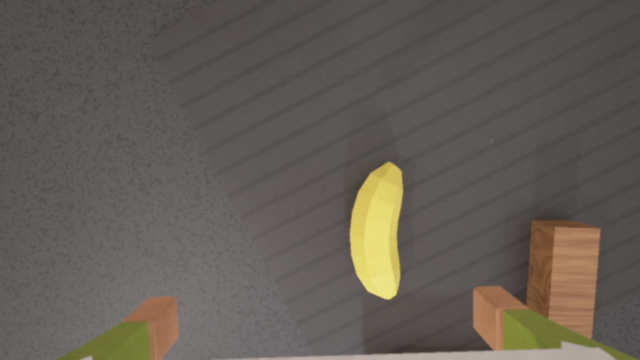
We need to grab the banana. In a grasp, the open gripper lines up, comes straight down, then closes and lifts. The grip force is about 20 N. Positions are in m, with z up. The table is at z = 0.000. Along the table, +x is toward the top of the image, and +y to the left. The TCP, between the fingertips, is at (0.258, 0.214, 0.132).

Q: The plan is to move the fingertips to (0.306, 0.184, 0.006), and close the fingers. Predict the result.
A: It slips out as the fingers close.

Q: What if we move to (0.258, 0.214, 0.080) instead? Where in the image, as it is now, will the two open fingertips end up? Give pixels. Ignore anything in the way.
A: (220, 267) and (426, 260)

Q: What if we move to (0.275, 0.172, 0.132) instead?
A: (305, 266) and (603, 257)
